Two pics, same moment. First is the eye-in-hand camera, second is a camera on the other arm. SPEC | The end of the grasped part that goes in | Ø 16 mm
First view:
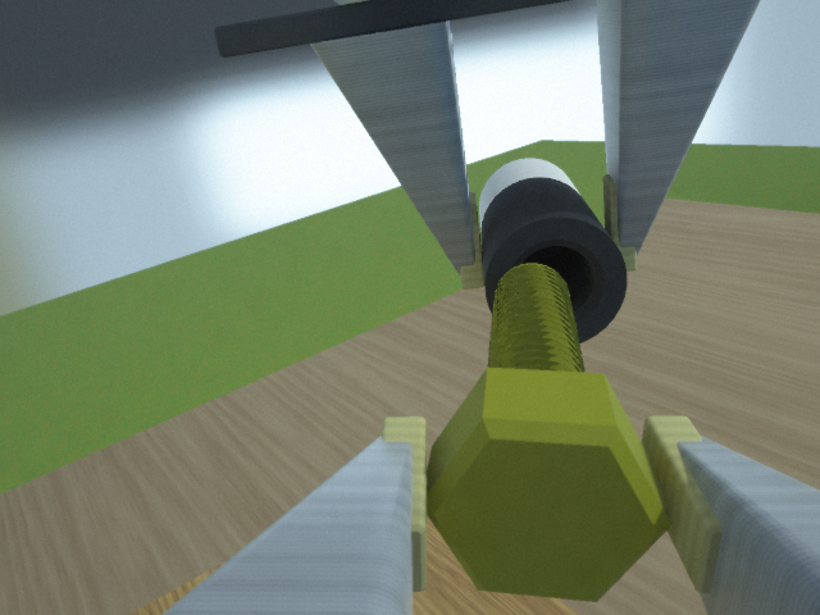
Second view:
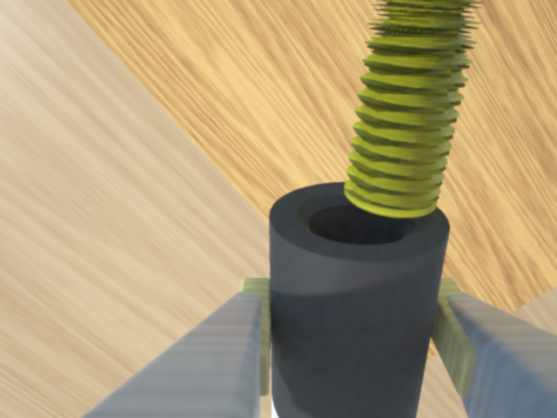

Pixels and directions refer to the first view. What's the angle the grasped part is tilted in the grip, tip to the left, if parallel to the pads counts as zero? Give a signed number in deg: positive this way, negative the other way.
-7

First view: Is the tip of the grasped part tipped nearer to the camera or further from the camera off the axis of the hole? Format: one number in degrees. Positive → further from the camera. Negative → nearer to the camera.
2

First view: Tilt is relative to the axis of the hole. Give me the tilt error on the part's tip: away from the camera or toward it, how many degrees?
Away from the camera, 2°
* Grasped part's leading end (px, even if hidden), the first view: [531, 296]
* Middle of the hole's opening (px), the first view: [555, 285]
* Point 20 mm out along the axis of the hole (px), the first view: [568, 323]
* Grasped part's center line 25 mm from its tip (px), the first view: [533, 347]
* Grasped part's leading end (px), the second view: [389, 198]
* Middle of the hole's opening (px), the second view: [357, 214]
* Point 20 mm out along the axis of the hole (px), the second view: [366, 96]
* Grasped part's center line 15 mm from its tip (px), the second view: [406, 110]
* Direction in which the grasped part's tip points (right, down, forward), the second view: [-0.07, 0.90, 0.44]
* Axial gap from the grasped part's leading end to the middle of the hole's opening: 2.7 mm
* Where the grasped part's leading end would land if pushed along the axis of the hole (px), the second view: [387, 212]
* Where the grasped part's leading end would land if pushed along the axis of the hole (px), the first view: [530, 292]

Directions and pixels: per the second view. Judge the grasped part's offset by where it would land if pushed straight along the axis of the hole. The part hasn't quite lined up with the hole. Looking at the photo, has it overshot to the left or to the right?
It has overshot to the right.
